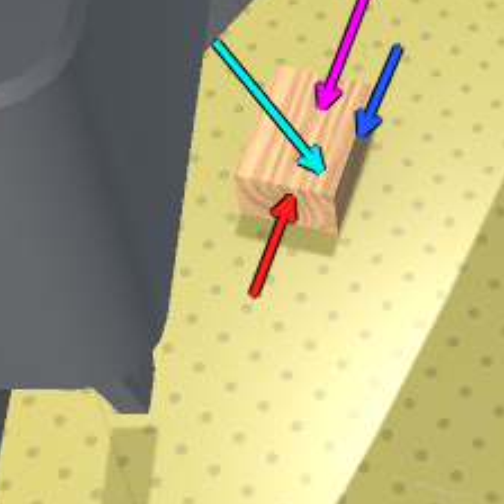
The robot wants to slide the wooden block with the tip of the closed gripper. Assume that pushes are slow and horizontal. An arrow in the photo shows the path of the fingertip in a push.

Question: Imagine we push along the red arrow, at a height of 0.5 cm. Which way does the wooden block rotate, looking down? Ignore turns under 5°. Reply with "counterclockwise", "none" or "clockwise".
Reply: none
